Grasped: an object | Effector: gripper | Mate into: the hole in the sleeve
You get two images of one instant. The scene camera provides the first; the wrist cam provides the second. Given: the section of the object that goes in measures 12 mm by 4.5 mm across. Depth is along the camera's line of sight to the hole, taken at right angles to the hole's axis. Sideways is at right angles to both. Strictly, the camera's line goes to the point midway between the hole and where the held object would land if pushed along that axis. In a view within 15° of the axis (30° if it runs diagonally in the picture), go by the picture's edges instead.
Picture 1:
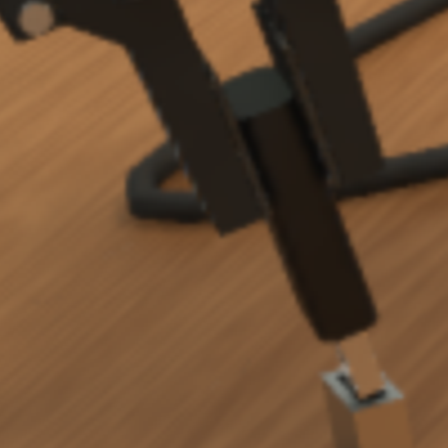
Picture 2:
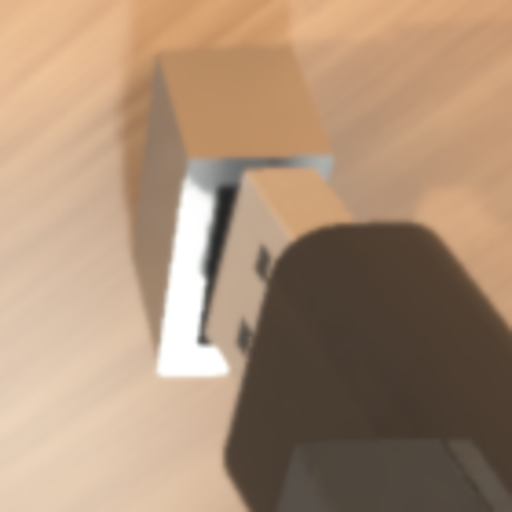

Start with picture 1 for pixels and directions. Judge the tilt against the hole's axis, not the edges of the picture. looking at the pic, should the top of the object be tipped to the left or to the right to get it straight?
right
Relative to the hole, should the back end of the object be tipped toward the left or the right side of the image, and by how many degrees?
Toward the right side, 9 degrees
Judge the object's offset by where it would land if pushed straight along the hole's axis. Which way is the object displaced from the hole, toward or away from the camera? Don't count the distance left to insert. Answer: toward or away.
toward
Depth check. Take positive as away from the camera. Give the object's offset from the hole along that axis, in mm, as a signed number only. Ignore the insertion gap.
-3
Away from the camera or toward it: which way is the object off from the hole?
toward
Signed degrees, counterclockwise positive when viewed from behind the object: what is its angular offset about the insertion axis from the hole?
-5
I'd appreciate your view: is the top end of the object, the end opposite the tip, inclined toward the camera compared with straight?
Yes
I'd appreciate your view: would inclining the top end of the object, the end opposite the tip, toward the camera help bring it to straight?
No
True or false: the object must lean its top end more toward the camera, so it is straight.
False
